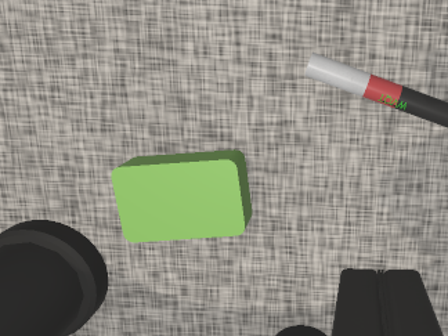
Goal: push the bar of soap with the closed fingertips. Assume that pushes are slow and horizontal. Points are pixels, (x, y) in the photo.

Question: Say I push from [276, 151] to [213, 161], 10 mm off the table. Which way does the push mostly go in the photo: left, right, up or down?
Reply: left

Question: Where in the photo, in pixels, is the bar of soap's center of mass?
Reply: [185, 195]

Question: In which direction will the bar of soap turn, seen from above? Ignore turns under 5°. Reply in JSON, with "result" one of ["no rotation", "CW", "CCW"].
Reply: {"result": "CCW"}
